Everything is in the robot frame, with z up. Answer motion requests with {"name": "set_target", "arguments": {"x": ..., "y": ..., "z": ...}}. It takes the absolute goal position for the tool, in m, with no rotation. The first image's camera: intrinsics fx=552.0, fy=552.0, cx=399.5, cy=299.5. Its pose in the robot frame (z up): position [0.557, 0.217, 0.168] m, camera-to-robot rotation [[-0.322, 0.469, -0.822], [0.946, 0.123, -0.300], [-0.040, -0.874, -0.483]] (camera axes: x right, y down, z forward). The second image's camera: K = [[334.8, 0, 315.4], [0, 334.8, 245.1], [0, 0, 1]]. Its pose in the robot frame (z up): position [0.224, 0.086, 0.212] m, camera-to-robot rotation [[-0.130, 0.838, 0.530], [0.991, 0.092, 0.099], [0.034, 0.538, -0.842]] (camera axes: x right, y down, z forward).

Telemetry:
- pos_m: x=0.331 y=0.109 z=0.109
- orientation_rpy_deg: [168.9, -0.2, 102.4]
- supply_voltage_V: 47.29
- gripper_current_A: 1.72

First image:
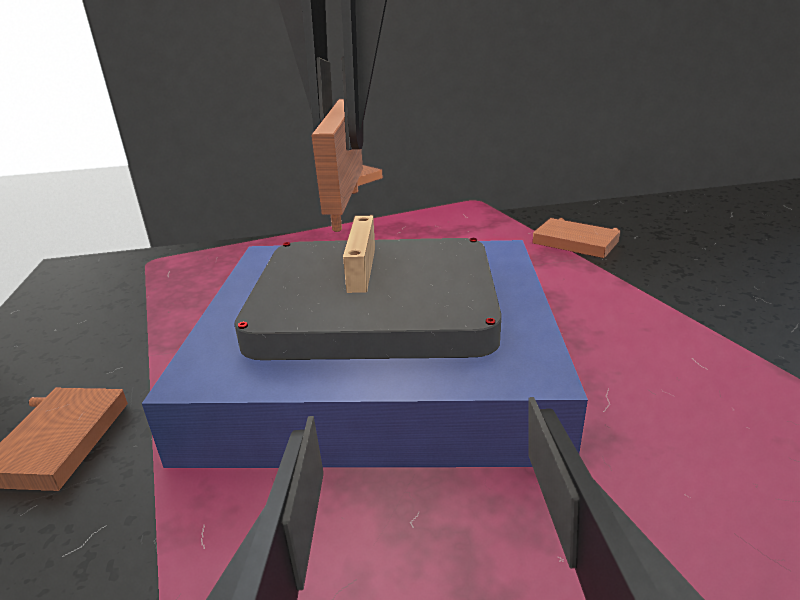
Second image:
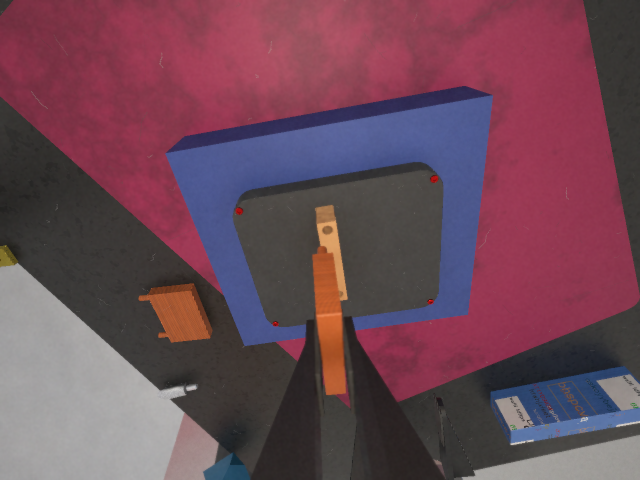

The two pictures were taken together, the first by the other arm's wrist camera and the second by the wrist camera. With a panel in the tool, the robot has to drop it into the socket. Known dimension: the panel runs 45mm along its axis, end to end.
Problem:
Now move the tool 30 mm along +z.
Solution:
{"name": "set_target", "arguments": {"x": 0.331, "y": 0.109, "z": 0.139}}
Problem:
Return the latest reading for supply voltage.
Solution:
47.29 V
